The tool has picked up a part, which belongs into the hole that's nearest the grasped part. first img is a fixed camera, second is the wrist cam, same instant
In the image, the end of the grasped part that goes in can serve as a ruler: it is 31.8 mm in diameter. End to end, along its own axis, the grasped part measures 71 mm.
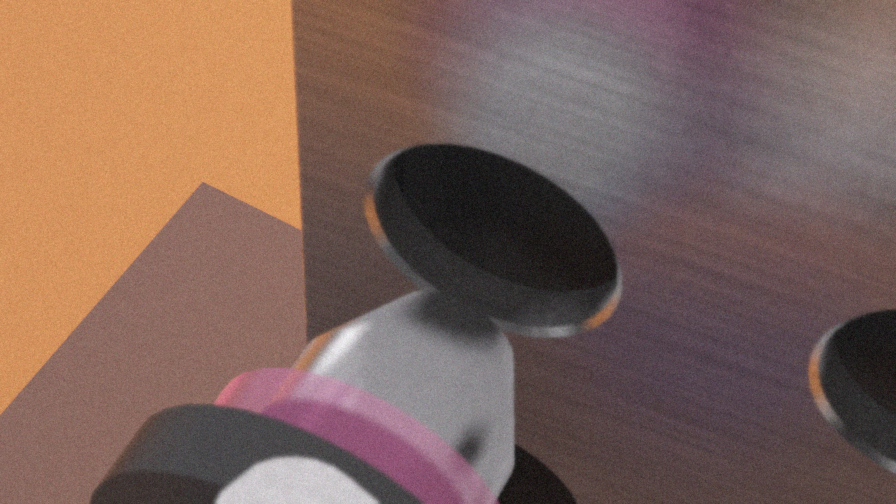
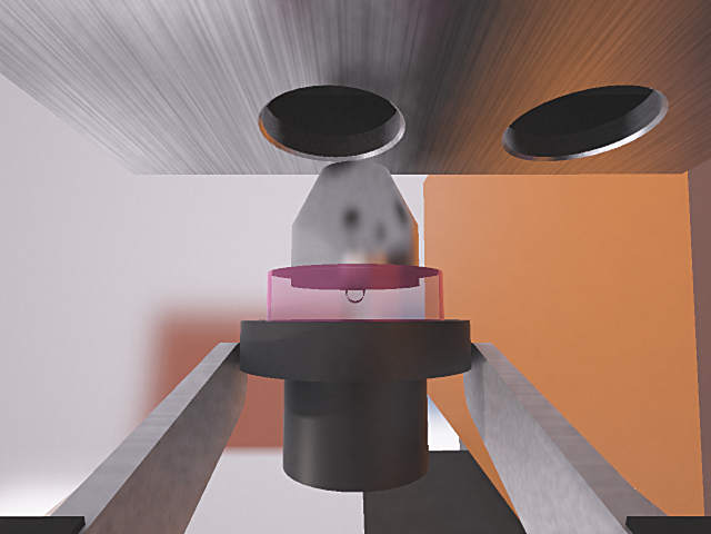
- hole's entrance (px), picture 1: (490, 244)
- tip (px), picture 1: (455, 335)
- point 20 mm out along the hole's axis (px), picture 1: (432, 353)
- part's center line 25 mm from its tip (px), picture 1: (367, 475)
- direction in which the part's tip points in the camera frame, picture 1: [0.46, -0.70, 0.55]
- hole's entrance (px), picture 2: (332, 130)
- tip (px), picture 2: (354, 173)
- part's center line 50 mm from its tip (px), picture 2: (355, 372)
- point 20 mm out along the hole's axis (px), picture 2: (331, 202)
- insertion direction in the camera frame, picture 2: [0.00, -0.98, 0.18]
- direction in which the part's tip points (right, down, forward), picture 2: [0.00, -0.99, 0.12]
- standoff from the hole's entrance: 12 mm
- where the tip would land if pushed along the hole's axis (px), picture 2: (354, 129)
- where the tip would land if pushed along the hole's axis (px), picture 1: (490, 270)

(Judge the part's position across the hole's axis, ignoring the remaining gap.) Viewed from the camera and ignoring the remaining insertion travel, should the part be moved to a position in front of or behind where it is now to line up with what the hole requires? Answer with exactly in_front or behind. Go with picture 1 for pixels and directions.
in_front

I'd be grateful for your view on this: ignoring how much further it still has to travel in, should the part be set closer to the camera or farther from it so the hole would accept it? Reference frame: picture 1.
closer

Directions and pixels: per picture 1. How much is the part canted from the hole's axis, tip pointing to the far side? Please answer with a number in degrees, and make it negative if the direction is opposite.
-1
